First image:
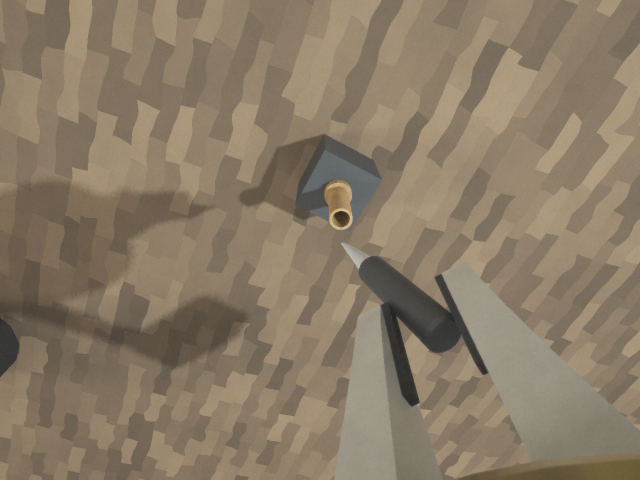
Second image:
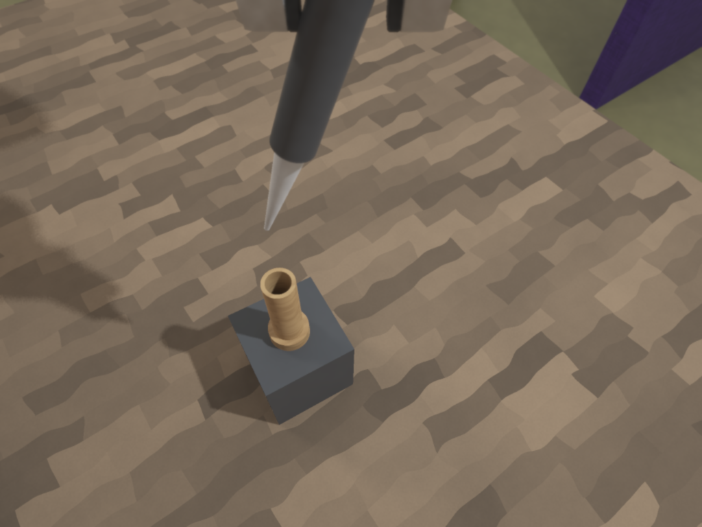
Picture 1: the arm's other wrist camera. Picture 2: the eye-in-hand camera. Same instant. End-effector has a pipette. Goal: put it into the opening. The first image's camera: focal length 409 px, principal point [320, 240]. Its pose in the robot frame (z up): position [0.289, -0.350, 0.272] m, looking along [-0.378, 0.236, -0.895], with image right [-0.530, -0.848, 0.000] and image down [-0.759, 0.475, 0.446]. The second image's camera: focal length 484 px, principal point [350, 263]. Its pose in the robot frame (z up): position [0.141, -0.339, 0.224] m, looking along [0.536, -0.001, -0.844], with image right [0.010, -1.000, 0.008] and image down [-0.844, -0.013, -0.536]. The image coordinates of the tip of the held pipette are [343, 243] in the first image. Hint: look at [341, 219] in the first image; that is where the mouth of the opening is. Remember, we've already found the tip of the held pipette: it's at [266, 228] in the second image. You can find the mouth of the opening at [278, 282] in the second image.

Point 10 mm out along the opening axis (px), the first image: [342, 228]
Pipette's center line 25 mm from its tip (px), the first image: [365, 263]
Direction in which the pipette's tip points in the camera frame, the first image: [-0.27, -0.28, 0.92]
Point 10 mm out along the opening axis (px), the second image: [274, 265]
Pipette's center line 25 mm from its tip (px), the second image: [286, 166]
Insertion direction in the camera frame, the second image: [-0.01, 0.54, 0.84]
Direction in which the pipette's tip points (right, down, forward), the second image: [-0.32, 0.50, 0.80]
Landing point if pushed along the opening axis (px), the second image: [278, 280]
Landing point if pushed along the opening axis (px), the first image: [340, 217]

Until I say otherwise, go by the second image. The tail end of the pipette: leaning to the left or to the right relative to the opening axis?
Right

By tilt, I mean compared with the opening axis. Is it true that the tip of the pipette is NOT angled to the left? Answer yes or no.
no

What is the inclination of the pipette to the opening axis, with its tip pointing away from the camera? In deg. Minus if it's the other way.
+5.6

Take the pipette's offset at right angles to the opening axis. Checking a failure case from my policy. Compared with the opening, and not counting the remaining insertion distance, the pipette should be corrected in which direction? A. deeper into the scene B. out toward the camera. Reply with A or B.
B

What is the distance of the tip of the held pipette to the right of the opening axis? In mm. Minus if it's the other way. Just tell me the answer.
+0.4

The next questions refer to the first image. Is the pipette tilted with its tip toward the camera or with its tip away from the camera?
It's tilted 7.6° with its tip away from the camera.
